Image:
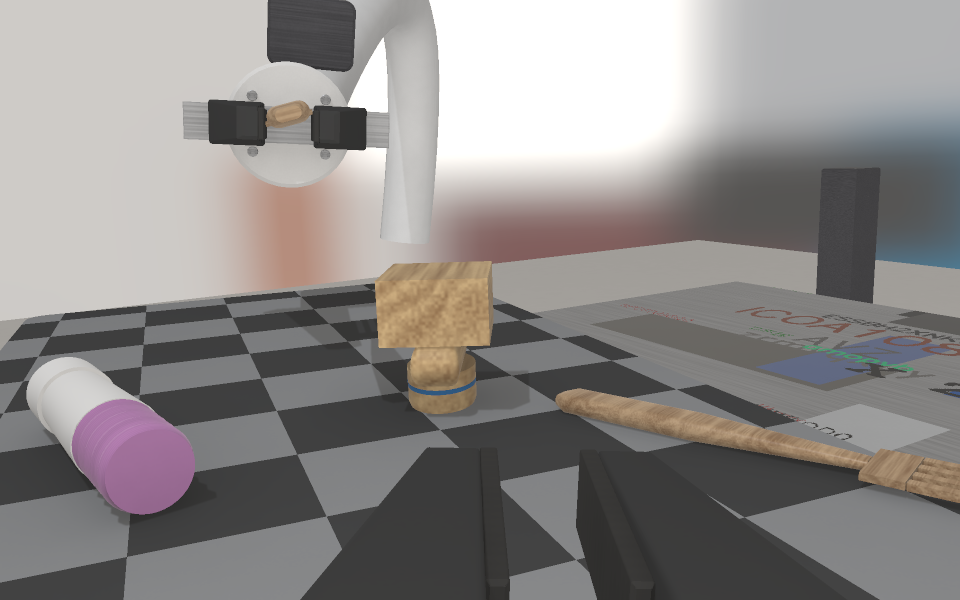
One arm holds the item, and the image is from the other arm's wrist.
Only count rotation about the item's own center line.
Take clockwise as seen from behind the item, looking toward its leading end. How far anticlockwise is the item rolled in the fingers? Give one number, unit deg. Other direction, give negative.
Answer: -18
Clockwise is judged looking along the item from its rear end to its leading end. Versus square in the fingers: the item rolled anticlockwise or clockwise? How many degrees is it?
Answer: 18° clockwise
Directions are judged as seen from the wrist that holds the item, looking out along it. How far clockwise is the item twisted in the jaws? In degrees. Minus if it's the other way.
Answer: 18
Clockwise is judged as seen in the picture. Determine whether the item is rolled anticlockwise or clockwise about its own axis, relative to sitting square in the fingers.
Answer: anticlockwise
